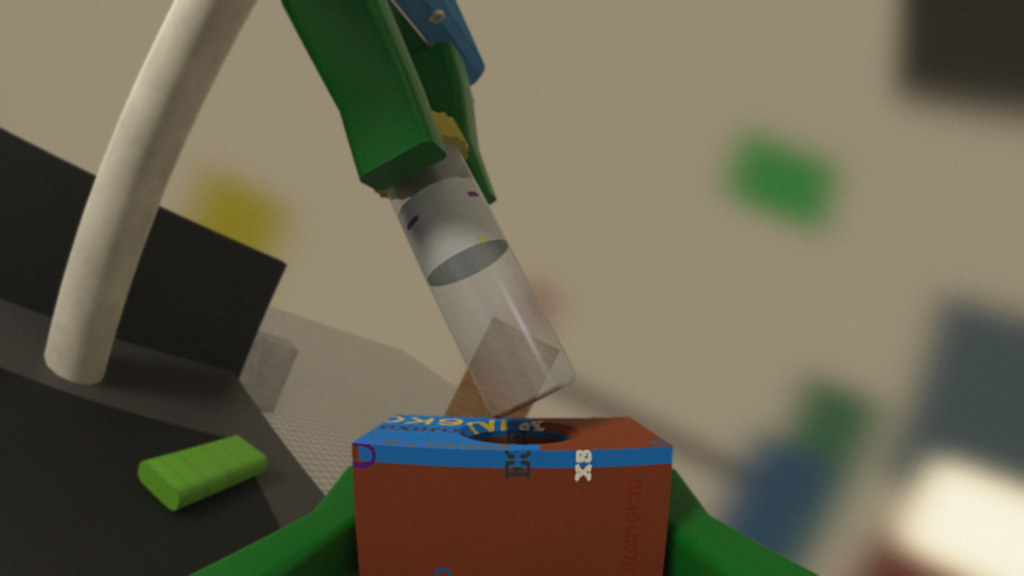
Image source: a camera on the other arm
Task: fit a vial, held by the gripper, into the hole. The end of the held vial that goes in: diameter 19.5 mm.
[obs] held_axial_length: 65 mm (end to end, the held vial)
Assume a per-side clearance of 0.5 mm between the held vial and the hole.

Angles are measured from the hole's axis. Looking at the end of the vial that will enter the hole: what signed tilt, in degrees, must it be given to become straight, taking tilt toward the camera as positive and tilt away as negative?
-6°
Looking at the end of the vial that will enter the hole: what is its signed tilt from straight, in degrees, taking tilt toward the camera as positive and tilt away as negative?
6°
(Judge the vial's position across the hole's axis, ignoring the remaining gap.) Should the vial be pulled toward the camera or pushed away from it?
pulled
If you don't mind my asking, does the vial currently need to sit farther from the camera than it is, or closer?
closer
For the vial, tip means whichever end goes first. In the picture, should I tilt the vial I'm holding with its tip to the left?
Yes
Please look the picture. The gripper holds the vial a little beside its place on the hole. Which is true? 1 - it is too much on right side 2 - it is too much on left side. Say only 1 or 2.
1
